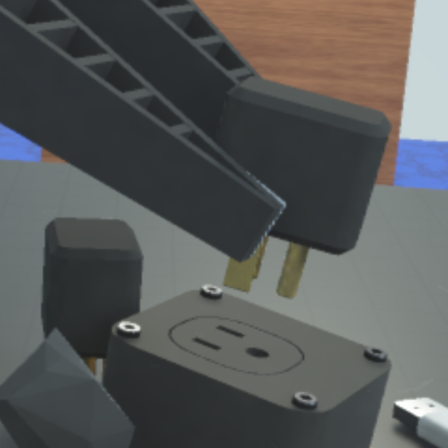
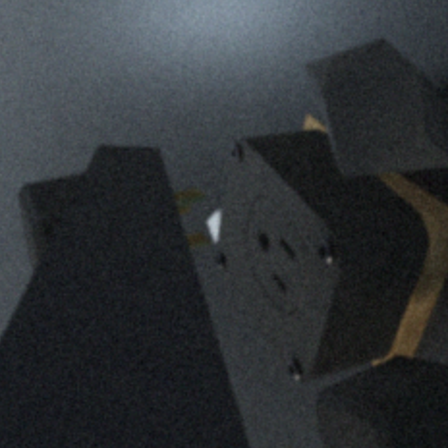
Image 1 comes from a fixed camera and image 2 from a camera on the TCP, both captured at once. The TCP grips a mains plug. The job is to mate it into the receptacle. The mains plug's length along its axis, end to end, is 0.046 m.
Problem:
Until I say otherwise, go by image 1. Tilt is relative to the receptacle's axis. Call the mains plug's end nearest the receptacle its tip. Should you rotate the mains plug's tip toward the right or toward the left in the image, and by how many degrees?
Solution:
Toward the right, 3°
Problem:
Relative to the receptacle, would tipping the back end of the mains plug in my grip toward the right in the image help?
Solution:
No
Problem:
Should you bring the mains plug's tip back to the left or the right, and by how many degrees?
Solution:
The right, 3°
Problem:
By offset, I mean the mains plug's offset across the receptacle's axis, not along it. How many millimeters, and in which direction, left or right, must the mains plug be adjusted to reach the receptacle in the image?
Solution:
2.8 mm, left
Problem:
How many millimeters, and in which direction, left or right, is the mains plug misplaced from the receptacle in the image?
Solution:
2.8 mm, right
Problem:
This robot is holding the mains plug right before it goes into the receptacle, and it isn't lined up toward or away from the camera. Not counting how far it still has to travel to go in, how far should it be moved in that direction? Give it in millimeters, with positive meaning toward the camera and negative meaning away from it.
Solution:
-16.1 mm
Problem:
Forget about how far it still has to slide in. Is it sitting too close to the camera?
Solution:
Yes
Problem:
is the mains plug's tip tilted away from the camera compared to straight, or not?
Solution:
no
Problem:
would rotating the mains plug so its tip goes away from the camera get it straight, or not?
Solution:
yes
